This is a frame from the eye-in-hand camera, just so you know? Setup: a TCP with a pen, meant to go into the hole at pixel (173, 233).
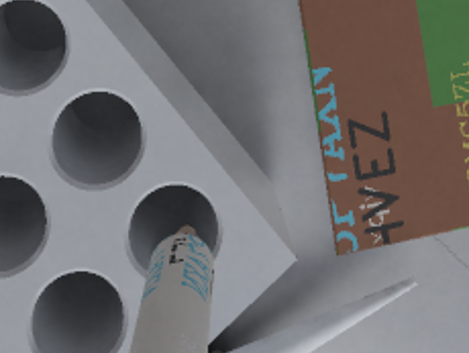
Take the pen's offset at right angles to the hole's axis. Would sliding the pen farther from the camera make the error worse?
No
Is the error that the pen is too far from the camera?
No
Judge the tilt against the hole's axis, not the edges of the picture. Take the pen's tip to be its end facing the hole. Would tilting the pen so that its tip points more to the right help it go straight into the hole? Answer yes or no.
no
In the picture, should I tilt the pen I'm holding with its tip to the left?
Yes
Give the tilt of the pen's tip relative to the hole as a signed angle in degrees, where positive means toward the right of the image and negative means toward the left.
+5°
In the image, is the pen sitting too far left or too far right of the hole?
Right
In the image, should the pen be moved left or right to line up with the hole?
Left
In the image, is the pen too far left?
No
